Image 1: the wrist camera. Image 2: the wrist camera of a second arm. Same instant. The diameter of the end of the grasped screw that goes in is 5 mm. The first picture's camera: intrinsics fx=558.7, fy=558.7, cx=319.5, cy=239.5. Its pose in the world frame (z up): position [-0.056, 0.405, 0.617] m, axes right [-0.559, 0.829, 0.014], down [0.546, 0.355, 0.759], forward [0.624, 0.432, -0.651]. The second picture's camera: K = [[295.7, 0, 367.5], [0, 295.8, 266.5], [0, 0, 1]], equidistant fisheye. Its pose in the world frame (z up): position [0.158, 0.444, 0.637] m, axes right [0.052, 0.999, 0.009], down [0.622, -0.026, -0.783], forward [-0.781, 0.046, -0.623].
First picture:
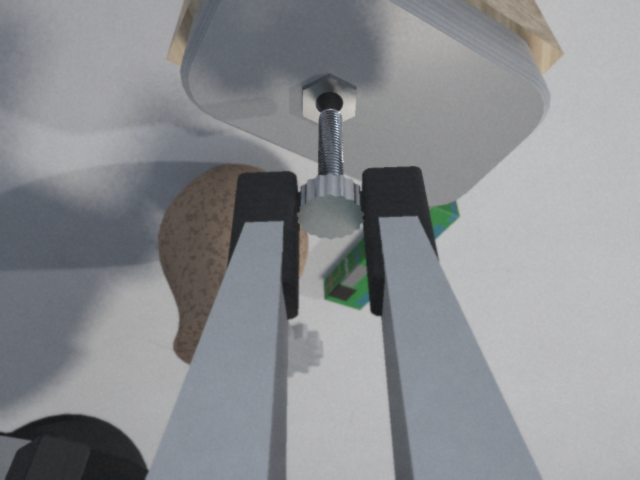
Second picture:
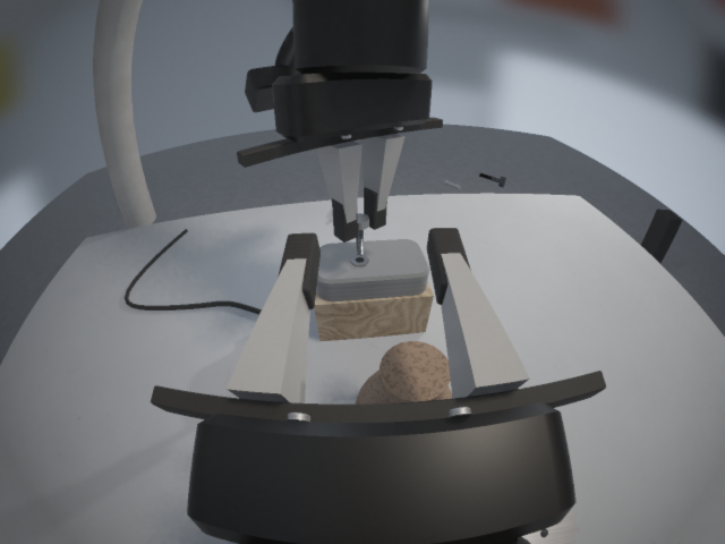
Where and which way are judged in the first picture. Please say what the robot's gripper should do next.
It's lined up and straight, so push it straight in.
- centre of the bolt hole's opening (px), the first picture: (329, 103)
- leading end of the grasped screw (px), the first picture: (330, 117)
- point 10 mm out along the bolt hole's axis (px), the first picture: (330, 133)
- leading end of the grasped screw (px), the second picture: (359, 253)
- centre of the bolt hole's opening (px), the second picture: (359, 259)
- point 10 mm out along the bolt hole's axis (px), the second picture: (359, 247)
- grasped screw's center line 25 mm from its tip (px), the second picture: (359, 221)
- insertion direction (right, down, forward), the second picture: [-0.01, 0.78, 0.62]
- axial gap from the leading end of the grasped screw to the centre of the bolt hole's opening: 4.8 mm
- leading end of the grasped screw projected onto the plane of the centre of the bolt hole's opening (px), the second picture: (359, 259)
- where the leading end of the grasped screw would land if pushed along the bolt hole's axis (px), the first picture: (330, 103)
